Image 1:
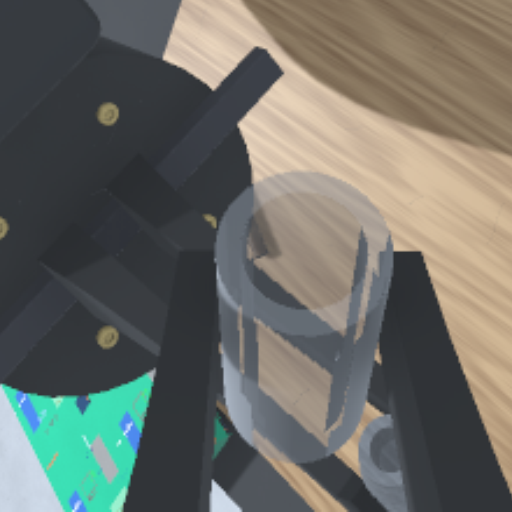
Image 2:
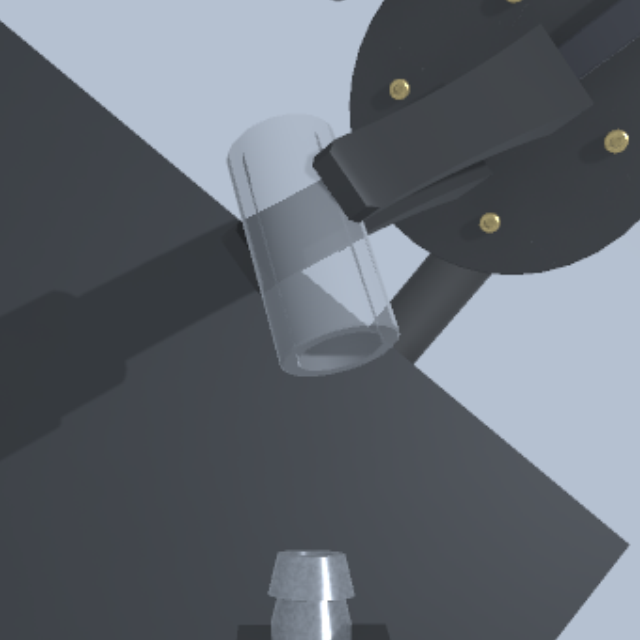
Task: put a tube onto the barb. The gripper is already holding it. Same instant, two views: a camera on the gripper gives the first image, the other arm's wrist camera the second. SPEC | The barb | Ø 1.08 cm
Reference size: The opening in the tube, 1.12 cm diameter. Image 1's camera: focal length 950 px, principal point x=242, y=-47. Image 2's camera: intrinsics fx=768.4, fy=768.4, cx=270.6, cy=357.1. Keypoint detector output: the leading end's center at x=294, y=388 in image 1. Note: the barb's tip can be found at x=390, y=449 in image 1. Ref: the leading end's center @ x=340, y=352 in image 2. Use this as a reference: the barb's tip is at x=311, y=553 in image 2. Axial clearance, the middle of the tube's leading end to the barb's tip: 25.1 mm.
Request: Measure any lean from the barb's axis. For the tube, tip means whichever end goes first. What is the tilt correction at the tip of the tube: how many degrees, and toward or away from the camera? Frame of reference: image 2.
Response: 11.9° away from the camera

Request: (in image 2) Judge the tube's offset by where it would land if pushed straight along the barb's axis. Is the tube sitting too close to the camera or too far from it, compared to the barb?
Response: Too close

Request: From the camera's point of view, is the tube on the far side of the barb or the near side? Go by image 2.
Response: The near side

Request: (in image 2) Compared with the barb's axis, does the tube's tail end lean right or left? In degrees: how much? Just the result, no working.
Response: 15.1 degrees left

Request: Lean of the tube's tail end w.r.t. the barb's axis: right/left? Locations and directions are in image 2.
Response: left
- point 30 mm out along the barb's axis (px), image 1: x=324, y=365
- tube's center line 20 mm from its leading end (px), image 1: x=300, y=306
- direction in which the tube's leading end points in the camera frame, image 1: [0.01, 0.71, 0.70]
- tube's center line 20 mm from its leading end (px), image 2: x=301, y=219
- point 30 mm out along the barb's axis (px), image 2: x=312, y=319
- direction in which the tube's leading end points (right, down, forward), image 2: [0.24, 0.90, -0.36]
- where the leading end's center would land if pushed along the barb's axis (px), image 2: x=341, y=556
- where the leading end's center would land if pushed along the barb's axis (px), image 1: x=353, y=454

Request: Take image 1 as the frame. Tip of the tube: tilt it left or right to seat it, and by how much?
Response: Right by 19.1°

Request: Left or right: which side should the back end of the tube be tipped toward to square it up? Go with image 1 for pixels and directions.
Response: Left
